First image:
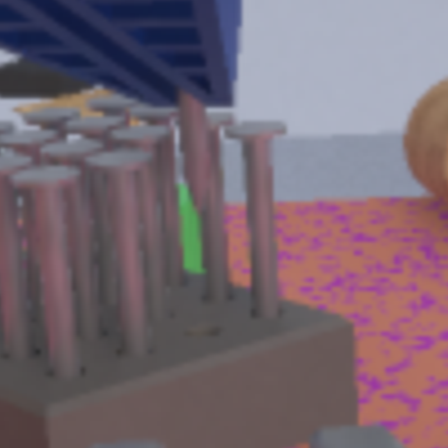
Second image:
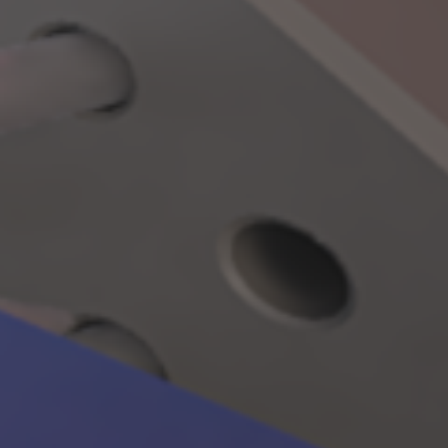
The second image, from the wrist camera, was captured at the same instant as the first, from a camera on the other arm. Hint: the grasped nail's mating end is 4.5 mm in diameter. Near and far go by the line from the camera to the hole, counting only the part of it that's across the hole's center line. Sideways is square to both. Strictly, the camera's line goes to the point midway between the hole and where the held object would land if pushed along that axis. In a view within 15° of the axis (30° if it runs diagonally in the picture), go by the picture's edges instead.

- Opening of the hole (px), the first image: (203, 331)
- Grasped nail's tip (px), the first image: (199, 216)
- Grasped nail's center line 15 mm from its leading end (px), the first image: (192, 119)
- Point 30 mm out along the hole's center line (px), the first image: (189, 143)
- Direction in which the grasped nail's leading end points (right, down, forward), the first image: [0.06, 0.95, 0.31]
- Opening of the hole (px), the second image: (284, 272)
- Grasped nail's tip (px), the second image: (65, 315)
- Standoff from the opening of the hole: 18 mm
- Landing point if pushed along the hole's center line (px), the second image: (239, 252)
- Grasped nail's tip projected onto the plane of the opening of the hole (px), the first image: (207, 327)

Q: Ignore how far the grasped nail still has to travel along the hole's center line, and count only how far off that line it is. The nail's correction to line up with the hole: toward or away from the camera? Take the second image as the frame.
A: Toward

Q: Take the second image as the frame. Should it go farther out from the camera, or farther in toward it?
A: Farther in toward the camera, 1 mm.
